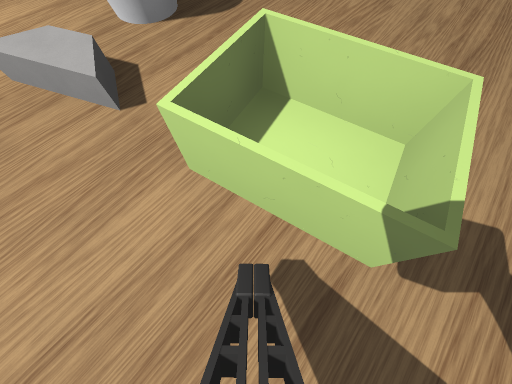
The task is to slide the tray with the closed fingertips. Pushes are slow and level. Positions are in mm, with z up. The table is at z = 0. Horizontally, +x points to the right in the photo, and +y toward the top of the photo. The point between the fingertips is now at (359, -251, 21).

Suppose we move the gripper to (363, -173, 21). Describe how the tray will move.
It slides, and turns clockwise by about 30° (seen from above).
